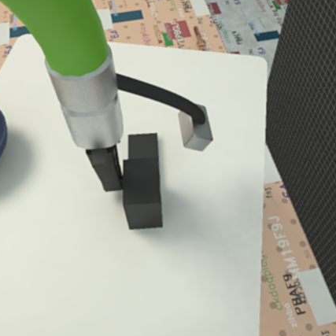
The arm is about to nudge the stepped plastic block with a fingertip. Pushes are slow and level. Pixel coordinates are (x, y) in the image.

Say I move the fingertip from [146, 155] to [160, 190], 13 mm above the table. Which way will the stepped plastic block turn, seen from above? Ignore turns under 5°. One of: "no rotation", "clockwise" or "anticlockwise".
clockwise
